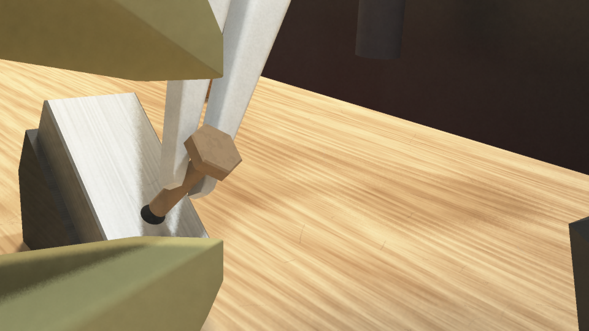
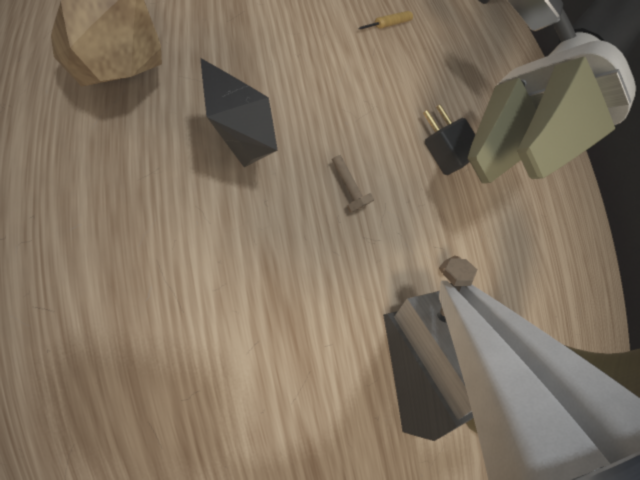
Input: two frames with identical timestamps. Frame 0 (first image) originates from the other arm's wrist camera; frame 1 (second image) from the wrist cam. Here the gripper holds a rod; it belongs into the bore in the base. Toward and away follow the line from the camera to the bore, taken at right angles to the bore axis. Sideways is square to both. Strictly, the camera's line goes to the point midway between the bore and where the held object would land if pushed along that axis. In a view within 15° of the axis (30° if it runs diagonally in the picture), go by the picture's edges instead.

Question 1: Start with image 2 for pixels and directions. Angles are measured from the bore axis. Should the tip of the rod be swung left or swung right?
It should be swung left.
